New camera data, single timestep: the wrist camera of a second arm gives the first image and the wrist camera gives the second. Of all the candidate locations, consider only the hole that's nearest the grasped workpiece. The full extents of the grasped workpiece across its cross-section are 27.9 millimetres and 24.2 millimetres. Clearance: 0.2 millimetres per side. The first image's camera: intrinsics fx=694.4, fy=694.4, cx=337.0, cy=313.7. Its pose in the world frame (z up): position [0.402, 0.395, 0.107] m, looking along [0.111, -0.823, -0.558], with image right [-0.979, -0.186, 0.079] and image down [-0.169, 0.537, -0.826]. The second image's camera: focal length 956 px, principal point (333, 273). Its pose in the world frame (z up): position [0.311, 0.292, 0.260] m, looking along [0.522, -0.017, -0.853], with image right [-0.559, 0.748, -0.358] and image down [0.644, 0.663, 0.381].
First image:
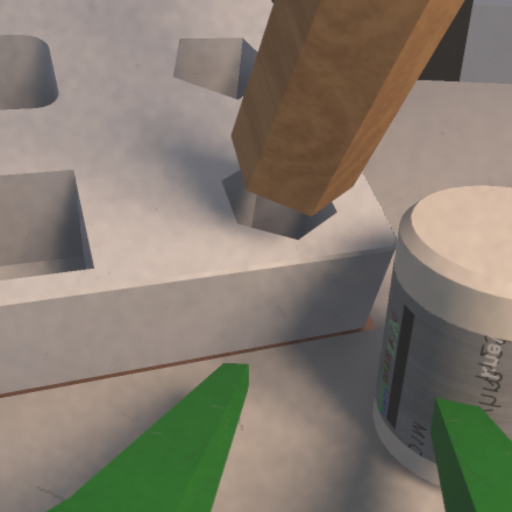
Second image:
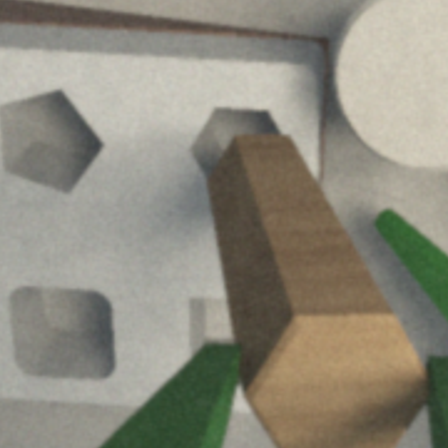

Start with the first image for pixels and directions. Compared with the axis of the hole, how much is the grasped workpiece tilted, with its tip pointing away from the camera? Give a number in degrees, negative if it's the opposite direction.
+8

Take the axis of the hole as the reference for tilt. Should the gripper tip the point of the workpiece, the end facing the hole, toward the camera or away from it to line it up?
Toward the camera

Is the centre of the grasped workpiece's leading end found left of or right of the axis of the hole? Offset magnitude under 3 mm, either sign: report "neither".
neither

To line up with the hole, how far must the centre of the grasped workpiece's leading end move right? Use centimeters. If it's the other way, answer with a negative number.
-0.13

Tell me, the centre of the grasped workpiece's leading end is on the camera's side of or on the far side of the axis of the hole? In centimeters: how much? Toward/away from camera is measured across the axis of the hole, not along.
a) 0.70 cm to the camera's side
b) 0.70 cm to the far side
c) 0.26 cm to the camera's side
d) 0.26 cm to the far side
a

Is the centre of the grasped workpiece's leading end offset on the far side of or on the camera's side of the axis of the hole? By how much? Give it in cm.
camera's side, 0.70 cm

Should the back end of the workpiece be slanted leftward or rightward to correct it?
It should be slanted leftward.
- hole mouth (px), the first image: (279, 196)
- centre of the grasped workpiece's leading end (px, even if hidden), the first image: (291, 164)
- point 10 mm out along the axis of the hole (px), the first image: (285, 164)
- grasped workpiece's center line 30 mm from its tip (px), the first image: (340, 58)
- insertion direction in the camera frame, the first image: [-0.20, 0.60, 0.77]
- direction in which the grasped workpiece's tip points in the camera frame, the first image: [-0.34, 0.45, 0.83]
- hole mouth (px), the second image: (241, 152)
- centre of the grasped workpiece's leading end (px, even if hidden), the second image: (261, 180)
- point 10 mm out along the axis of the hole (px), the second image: (237, 164)
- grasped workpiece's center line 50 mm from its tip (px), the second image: (284, 243)
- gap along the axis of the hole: 1.61 cm
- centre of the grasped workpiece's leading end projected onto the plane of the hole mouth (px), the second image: (266, 160)
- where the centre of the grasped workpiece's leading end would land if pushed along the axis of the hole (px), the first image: (281, 218)
